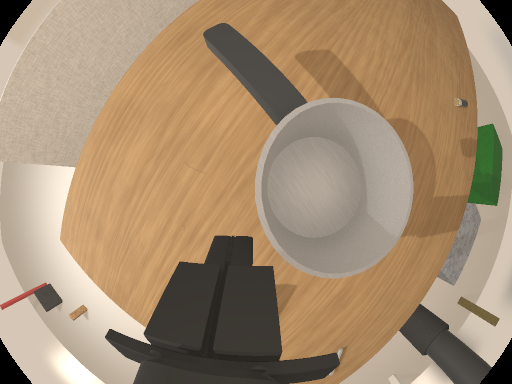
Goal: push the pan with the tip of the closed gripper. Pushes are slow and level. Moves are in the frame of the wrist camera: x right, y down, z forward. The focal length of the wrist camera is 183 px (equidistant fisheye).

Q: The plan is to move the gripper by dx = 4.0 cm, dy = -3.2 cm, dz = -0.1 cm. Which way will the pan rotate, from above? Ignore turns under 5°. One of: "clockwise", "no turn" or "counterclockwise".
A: no turn

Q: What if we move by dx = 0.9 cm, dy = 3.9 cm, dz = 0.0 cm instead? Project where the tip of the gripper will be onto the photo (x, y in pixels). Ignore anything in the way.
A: (247, 293)
